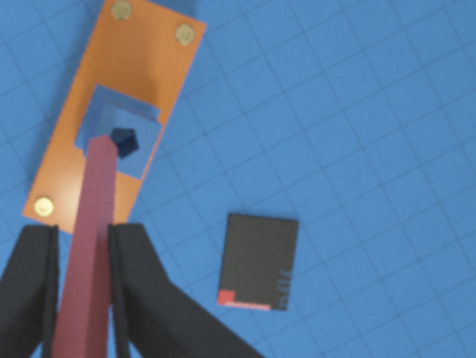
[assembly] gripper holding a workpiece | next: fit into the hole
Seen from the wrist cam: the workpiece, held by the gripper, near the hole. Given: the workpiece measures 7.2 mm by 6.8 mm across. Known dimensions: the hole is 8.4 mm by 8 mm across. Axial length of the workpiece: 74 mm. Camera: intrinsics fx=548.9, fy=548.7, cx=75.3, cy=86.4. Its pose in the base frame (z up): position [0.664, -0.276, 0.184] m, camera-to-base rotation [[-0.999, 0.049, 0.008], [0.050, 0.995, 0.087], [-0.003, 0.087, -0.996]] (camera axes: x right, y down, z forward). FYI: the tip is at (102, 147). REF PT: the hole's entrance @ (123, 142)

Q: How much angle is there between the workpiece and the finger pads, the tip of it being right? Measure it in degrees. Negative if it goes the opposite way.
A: +5

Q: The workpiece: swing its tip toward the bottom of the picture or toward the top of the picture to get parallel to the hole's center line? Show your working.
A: Tip at (102, 147)
50 mm back along its center line: (88, 266)
If it were straight, that would be at (116, 211)
The difference has a component of 58.2 px toward the bottom of the picture
At about 6.11 px/mm, that's 58.2 / 6.11 = 9.5 mm
Its tail end leans asin(9.5 / 50) = 11° that way, so its tip points toward the top of the picture
Final answer: Down

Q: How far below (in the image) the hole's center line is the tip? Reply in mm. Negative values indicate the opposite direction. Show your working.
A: Tip at (102, 147), hole at (123, 142)
Gap along the axis ≈ 3.0 mm
Pushed straight in, it lands at (101, 145)
Its miss has a component of 3.4 px toward the bottom of the picture
Scale that way ≈ 3.9 px/mm
Offset = 3.4 / 3.9 = 0.9 mm
Final answer: +0.9

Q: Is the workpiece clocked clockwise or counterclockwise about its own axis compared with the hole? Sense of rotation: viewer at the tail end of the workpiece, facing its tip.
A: Counterclockwise

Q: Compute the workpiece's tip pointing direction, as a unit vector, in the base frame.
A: [-0.10, -0.19, -0.98]

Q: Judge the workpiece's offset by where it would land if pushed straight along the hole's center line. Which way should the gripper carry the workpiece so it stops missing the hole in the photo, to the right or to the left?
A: It should carry it to the right.

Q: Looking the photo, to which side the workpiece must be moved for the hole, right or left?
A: Right

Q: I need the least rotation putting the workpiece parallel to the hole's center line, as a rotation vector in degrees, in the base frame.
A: [11, -6, 0]

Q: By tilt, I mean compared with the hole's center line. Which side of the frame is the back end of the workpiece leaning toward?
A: Left

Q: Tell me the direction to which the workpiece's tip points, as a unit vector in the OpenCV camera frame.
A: [0.09, -0.28, 0.96]

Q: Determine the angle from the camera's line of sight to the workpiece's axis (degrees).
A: 22

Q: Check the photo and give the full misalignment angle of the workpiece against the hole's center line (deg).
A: 12
